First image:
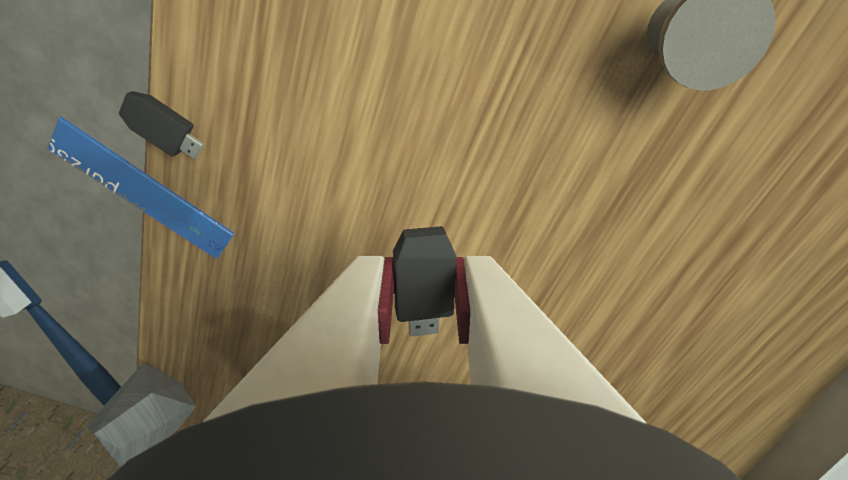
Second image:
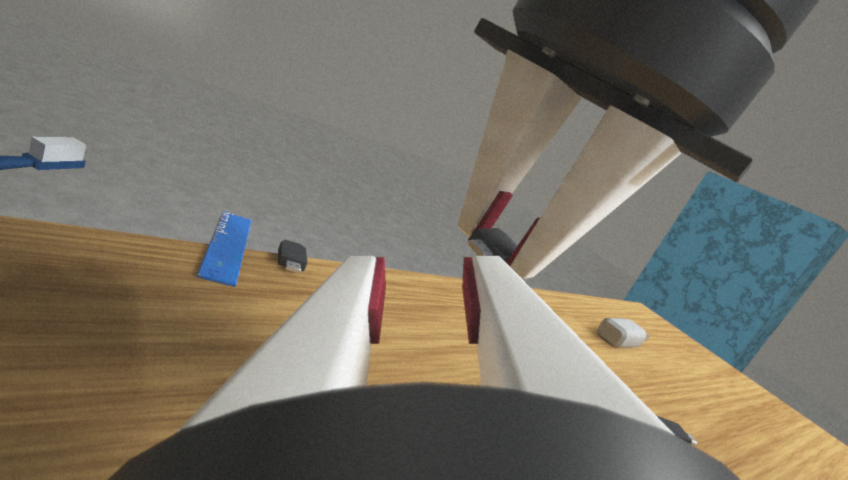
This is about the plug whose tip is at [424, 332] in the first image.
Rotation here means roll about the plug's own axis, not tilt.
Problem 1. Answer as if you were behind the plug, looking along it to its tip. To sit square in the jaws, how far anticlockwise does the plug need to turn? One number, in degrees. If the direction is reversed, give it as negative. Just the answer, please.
-10.4
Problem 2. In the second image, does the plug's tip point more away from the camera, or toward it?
Toward
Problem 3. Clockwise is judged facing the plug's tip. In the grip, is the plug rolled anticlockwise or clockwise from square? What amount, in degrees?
Clockwise, 10.4°
